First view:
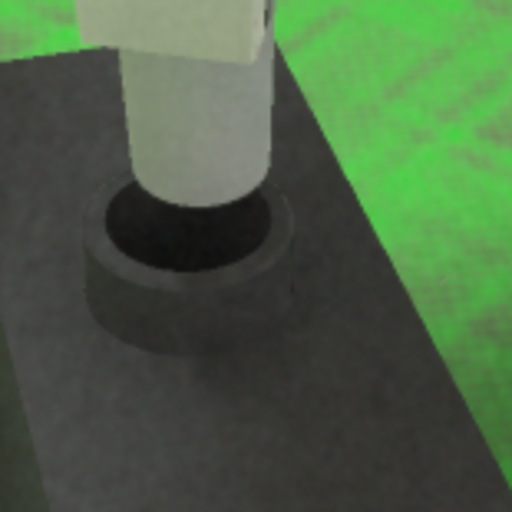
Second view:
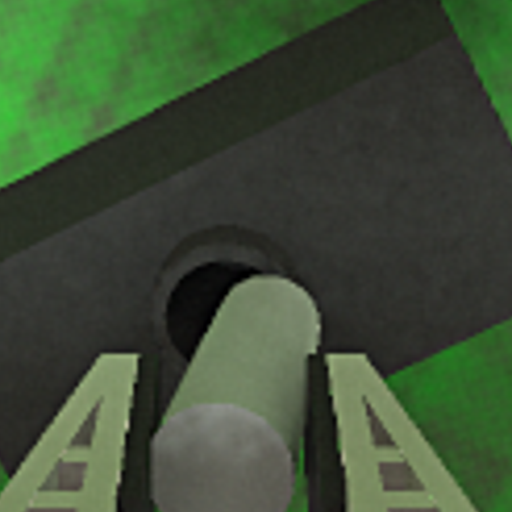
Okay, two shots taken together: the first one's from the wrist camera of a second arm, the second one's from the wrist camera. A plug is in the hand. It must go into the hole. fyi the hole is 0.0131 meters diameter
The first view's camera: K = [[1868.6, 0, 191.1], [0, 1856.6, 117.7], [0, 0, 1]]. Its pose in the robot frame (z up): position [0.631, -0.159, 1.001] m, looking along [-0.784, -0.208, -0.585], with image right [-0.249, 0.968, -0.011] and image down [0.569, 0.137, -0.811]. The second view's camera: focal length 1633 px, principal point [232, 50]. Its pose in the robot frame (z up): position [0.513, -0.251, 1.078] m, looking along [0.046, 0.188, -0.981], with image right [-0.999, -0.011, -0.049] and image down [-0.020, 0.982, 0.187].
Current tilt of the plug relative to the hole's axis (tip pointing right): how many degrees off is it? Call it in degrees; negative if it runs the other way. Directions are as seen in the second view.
+5
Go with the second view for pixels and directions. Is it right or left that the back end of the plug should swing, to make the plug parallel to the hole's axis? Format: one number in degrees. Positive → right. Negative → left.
+5
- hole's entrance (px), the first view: [188, 218]
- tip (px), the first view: [200, 159]
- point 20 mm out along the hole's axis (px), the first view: [184, 2]
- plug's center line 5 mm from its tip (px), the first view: [198, 112]
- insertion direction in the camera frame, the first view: [0.01, 0.81, 0.58]
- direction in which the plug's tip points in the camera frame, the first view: [0.03, 0.76, 0.65]
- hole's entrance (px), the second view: [225, 317]
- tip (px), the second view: [268, 324]
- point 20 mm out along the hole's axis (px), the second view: [214, 389]
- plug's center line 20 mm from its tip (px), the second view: [244, 397]
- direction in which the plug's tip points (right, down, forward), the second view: [0.14, -0.18, 0.97]
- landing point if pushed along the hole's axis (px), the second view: [269, 317]
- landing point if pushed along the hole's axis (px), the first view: [201, 181]
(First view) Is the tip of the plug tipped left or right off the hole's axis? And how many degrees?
right, 1°
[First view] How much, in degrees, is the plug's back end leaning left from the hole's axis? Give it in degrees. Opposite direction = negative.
+1
